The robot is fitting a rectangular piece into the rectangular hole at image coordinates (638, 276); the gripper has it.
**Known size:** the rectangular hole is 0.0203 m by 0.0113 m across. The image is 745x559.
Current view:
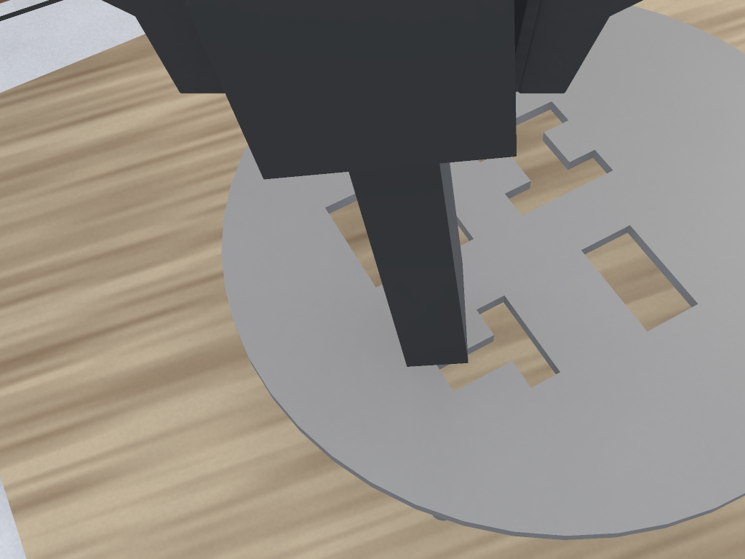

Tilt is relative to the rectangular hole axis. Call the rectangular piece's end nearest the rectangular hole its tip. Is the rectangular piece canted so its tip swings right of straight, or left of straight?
Right
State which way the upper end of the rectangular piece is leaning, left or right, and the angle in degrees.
Left, 4 degrees
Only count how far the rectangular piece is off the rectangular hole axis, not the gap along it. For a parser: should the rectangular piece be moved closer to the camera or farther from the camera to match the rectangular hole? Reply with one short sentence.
It should be moved farther from the camera.
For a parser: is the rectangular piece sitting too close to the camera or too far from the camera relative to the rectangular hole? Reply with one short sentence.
It is too close to the camera.
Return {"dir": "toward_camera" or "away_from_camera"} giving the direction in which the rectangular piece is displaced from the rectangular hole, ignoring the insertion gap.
{"dir": "toward_camera"}
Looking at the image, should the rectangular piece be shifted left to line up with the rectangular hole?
No
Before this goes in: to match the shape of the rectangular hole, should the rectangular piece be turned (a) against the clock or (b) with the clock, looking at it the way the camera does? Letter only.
a
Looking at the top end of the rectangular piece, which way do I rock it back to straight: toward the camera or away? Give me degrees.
Away from the camera, 4°
